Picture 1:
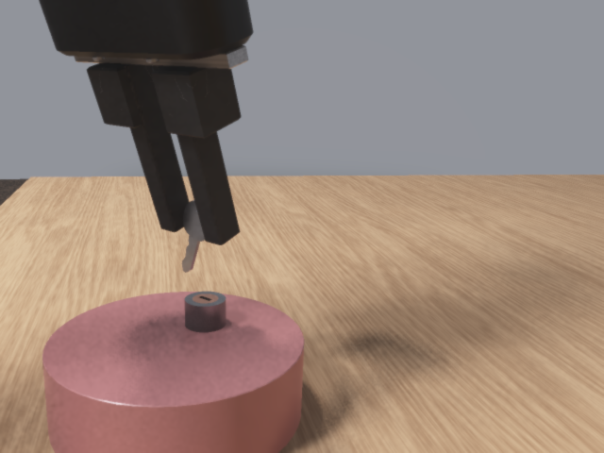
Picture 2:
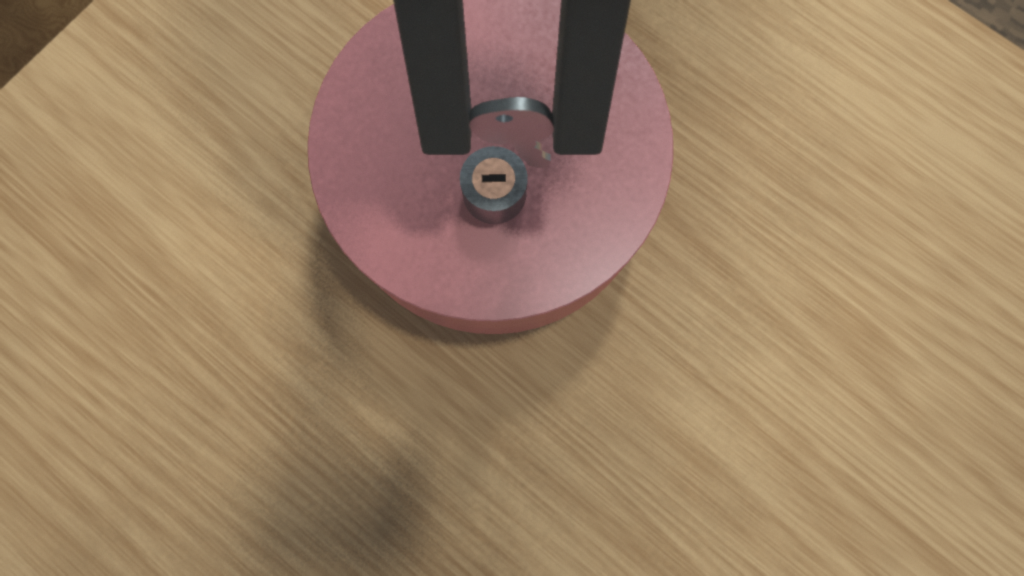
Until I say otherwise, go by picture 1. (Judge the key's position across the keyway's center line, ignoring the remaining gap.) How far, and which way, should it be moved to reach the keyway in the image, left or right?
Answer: 9.7 mm right
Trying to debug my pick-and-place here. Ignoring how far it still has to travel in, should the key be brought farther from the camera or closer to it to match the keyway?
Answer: Closer
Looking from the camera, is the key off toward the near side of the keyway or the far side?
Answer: Far side
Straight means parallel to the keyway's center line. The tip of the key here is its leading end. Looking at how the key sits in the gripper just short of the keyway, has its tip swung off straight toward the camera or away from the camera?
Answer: Its tip has swung 12° away from the camera.
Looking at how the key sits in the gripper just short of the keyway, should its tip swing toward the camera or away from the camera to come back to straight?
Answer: Its tip should swing 12° toward the camera.
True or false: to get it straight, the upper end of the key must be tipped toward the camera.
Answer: False
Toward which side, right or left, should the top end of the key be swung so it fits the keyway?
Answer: left
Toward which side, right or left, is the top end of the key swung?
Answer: right
